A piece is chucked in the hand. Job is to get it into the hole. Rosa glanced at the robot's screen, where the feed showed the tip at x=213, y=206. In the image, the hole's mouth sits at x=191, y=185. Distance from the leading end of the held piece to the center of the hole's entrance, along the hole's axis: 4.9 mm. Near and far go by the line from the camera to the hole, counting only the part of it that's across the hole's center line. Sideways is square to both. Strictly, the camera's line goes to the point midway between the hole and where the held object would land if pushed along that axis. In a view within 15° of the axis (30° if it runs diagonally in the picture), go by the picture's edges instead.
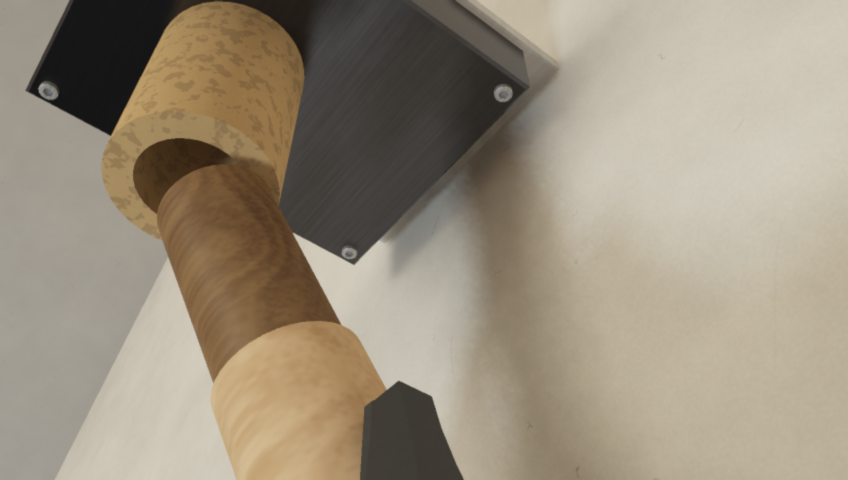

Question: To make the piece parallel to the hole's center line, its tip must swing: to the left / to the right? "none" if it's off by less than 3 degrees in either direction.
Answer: Right
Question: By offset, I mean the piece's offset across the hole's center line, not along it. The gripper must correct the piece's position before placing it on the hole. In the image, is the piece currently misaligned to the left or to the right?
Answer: To the right
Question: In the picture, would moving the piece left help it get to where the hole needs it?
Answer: Yes
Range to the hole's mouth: 18.6 cm
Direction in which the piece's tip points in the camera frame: [-0.43, -0.63, 0.64]
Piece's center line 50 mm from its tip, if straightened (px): x=159, y=385
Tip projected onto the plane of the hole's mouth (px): x=217, y=193
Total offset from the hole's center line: 5.9 mm
